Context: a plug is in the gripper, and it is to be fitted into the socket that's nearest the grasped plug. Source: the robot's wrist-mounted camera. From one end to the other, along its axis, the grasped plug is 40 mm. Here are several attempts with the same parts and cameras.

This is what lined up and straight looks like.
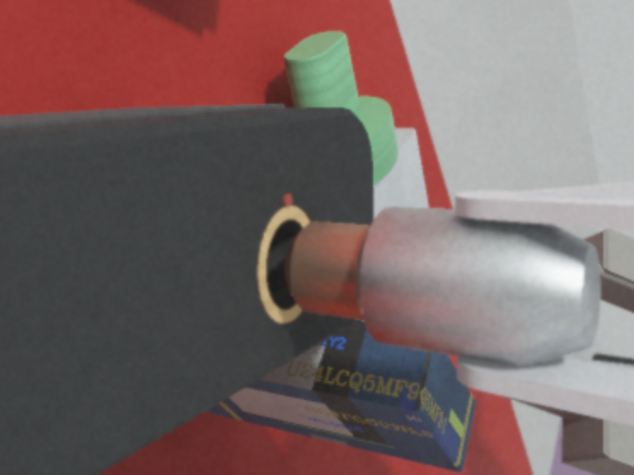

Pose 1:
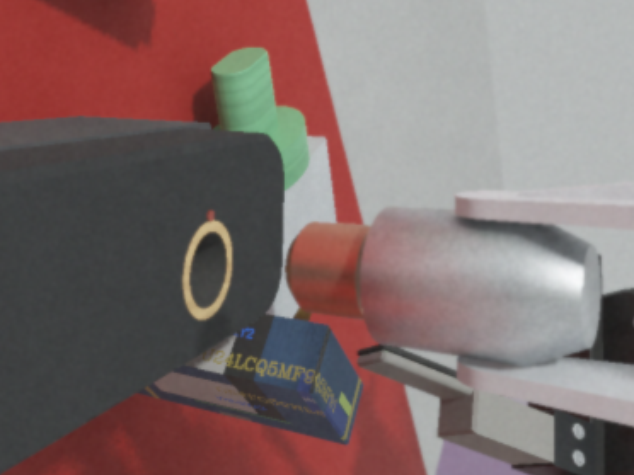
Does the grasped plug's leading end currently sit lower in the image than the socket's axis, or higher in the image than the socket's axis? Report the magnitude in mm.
higher, 2.9 mm
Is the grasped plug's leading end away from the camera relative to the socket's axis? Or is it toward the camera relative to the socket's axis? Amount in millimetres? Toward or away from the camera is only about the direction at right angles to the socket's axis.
toward, 14.3 mm

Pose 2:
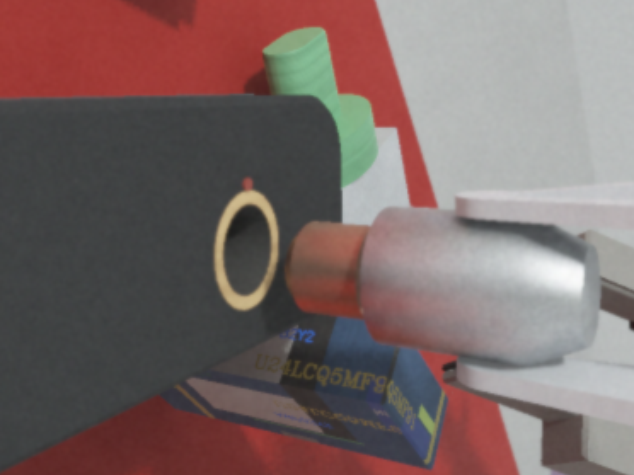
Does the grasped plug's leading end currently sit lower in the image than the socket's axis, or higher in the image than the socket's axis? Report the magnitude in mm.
lower, 1.5 mm
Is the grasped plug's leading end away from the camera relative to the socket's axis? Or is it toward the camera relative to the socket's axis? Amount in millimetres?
away, 5.6 mm
